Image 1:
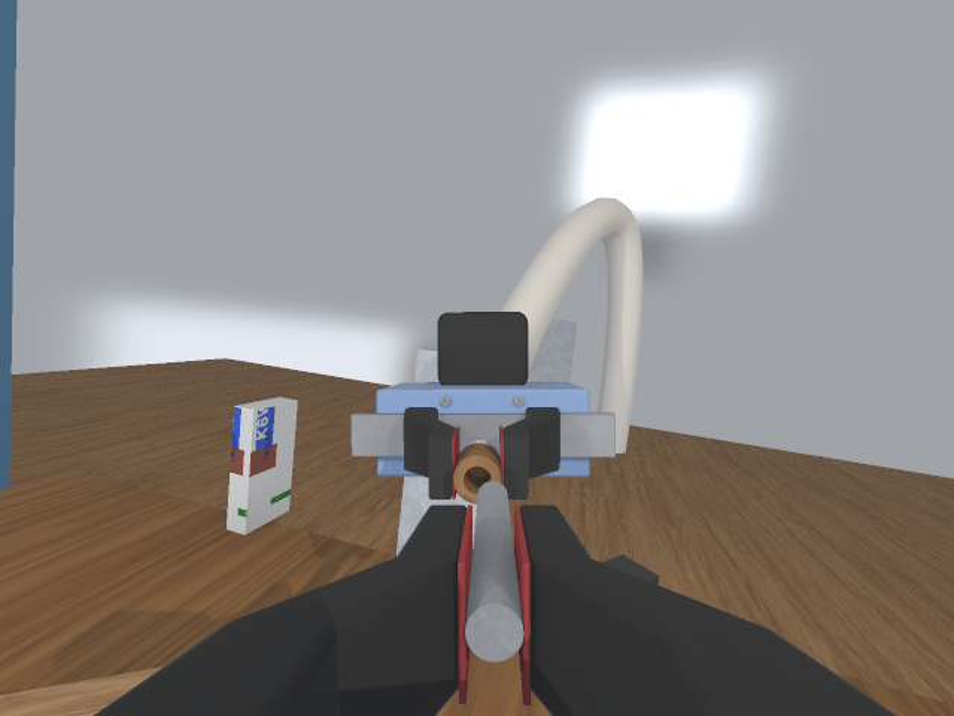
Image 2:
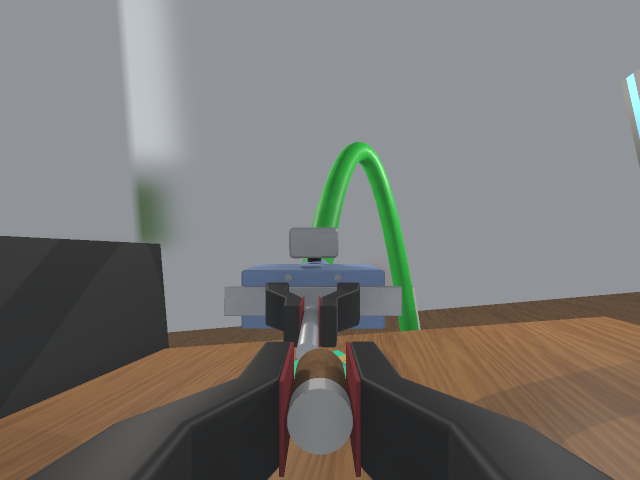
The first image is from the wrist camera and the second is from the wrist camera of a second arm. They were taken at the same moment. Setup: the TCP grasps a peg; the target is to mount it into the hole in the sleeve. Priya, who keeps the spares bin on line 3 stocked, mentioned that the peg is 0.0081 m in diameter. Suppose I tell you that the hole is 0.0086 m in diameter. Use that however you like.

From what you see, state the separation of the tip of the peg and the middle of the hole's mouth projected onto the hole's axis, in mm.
14.4 mm

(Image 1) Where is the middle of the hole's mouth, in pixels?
(477, 480)

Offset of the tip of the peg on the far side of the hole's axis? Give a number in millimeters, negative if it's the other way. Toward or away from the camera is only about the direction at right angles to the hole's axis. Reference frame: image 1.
-0.3

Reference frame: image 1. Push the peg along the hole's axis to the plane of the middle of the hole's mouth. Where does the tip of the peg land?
(492, 480)

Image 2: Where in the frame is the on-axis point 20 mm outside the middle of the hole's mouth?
(320, 347)

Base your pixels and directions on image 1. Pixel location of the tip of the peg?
(492, 495)

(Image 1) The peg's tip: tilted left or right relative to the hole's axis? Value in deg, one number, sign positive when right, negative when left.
0

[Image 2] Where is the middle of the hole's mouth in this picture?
(320, 371)

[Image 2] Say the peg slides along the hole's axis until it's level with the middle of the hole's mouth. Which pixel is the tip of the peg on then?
(304, 372)

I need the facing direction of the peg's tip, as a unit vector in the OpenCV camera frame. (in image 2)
[0.00, 0.00, -1.00]

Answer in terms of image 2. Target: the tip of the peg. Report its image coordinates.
(307, 353)

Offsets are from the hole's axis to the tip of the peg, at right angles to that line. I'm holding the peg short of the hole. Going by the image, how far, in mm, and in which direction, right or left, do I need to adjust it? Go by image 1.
4.7 mm, left

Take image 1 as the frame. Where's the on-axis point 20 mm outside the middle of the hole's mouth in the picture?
(474, 502)

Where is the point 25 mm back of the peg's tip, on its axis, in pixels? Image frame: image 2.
(309, 331)
